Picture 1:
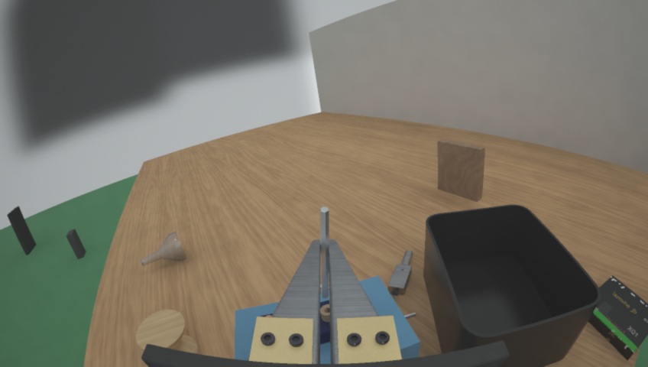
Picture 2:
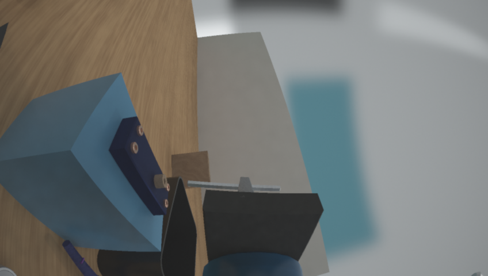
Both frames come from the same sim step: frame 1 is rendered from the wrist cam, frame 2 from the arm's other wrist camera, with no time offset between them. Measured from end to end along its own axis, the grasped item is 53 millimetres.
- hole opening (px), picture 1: (327, 309)
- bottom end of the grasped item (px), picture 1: (325, 296)
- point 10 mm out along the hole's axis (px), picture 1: (324, 297)
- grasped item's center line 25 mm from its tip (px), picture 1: (324, 260)
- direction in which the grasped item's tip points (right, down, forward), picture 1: [0.01, 0.88, 0.48]
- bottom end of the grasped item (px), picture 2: (187, 183)
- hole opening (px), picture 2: (164, 180)
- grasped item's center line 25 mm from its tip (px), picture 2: (231, 186)
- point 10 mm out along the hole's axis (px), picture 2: (180, 179)
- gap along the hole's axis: 14.4 mm
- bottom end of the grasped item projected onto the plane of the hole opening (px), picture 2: (164, 185)
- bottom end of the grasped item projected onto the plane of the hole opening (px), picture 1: (328, 314)
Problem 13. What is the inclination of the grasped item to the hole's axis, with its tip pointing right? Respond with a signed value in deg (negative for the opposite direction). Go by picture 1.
-7
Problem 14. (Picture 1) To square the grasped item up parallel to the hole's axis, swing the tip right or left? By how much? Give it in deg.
7° right
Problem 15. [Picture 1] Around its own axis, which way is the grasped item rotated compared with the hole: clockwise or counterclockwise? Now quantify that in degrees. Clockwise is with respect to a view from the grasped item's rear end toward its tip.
Unclear from this view: somewhere between 5° clockwise and 42° counterclockwise. I'd look again from closer, or from another side.
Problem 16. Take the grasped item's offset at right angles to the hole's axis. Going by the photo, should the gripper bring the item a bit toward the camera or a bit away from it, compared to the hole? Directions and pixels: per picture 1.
A bit away from the camera, 3.7 mm.
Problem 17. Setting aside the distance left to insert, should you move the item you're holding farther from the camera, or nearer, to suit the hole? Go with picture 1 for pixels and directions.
Farther
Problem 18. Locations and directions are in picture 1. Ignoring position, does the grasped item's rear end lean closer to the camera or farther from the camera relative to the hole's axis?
closer
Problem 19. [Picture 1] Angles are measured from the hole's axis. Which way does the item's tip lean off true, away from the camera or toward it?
Away
